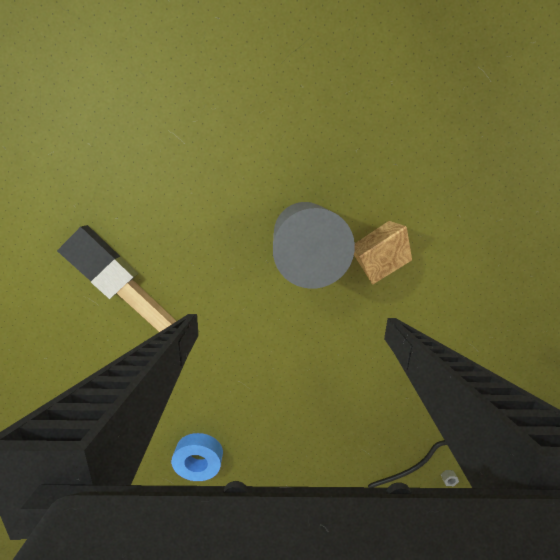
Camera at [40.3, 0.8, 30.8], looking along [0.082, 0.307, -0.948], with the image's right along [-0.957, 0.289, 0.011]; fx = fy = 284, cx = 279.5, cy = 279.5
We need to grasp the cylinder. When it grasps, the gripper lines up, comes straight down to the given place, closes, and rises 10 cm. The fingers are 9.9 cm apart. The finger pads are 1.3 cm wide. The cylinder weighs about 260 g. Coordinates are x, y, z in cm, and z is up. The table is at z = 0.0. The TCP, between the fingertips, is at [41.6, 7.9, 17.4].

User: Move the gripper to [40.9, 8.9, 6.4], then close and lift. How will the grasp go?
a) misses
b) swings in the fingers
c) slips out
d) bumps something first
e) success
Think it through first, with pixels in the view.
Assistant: Open fingertips: [241, 275] and [350, 278]
Their height above the table: 6.4 cm
Way in: clear.
The fingers overlap it by 2.1 cm from their tips.
They meet a corner or a slope.
That's too steep for friction to hold.
Answer: c

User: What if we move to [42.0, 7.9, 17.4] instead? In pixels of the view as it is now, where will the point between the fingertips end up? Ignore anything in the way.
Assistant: [285, 328]

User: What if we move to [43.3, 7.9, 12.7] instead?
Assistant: [265, 301]
